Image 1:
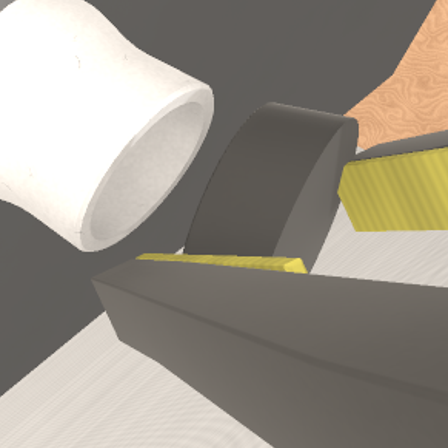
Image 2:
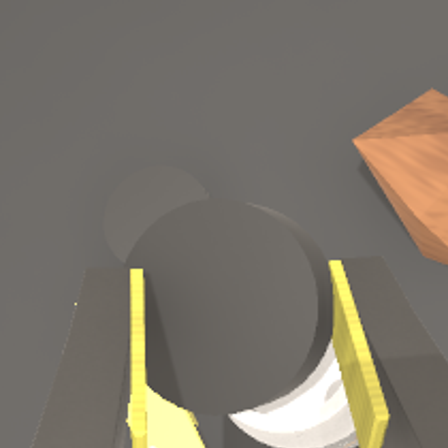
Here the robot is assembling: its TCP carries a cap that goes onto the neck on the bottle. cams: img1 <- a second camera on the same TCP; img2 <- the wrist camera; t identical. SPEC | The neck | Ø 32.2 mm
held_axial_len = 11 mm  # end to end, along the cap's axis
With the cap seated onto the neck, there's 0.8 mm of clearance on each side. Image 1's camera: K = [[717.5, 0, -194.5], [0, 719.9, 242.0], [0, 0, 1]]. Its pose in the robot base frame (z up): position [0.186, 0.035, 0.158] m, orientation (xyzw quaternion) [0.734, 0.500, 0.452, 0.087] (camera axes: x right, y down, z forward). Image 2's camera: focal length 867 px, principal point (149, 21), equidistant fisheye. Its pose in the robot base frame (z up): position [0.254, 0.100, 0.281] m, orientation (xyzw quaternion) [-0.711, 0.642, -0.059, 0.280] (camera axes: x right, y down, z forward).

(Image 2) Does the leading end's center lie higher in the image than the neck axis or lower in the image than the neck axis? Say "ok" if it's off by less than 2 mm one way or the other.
higher

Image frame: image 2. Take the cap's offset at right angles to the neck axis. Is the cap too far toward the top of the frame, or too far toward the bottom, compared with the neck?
Too far toward the top

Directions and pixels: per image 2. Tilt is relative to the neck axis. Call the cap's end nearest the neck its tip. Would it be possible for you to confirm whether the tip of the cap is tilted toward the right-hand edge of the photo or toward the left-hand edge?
It is tilted toward the right-hand edge.

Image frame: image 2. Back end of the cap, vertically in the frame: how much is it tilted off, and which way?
10°, down

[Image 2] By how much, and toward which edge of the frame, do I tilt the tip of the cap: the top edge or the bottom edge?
10° toward the bottom edge
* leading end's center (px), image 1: (228, 215)
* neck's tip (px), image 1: (147, 174)
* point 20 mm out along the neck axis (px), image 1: (262, 245)
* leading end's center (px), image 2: (237, 306)
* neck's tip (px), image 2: (283, 348)
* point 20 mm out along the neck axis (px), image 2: (267, 334)
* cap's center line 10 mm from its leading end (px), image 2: (214, 307)
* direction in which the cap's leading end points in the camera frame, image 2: [0.47, 0.28, 0.84]
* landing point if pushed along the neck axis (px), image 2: (248, 316)
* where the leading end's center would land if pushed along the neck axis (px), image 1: (167, 178)
